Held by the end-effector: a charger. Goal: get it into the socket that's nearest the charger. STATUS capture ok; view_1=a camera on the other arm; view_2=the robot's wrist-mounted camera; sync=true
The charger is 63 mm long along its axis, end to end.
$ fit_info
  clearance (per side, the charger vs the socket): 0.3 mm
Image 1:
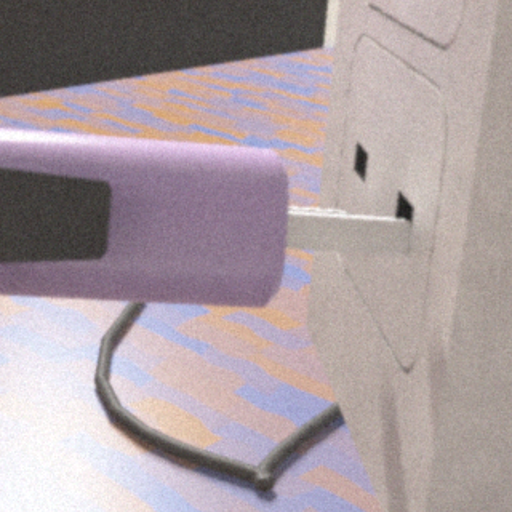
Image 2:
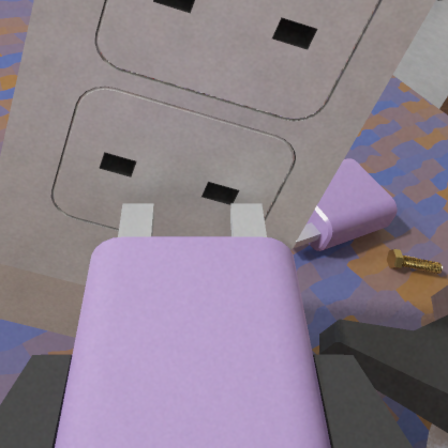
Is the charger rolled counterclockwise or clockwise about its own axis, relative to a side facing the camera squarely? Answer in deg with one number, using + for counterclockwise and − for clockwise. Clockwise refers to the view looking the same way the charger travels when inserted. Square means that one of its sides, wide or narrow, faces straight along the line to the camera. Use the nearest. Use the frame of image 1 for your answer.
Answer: -2.4

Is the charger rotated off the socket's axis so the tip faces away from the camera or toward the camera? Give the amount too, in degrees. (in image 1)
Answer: away, 3.1°

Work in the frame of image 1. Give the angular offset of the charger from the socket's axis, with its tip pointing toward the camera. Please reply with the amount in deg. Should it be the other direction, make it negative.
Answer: -3.1

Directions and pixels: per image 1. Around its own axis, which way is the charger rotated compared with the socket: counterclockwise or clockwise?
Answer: counterclockwise

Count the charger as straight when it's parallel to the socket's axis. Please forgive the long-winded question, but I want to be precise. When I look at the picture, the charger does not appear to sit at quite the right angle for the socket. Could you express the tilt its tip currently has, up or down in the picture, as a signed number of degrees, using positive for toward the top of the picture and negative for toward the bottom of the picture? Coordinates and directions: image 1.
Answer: -2.1°

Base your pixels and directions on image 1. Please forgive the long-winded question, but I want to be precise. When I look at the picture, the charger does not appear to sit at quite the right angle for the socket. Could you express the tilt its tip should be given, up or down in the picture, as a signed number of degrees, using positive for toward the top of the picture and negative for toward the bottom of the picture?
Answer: +2.1°

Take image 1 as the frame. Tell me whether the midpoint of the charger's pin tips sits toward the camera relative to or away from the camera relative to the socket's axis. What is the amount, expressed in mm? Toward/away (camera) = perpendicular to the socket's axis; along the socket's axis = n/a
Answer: toward, 4.6 mm

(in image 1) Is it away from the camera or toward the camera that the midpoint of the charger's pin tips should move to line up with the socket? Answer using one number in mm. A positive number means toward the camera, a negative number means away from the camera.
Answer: -4.6

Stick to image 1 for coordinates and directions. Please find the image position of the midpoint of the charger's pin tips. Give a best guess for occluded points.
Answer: [372, 230]

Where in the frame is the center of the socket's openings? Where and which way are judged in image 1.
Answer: [380, 186]

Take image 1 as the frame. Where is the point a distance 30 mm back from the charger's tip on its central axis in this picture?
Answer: [140, 215]

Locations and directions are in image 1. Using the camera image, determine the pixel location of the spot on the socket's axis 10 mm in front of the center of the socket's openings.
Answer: [307, 184]

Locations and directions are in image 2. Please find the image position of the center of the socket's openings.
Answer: [169, 179]

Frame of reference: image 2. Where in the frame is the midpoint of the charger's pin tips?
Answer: [192, 209]

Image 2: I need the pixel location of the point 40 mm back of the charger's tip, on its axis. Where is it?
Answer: [192, 398]

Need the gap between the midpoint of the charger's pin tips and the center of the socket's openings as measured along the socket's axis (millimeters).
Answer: 2.4 mm

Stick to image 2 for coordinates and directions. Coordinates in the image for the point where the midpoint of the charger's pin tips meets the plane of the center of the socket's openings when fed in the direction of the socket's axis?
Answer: [192, 201]

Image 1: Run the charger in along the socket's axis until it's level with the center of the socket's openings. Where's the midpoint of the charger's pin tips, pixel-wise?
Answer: [390, 231]

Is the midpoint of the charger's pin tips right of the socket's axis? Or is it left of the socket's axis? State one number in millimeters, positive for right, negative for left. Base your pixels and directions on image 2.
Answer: 5.2

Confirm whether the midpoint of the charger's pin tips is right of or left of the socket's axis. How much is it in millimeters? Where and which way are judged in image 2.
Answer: right, 5.2 mm
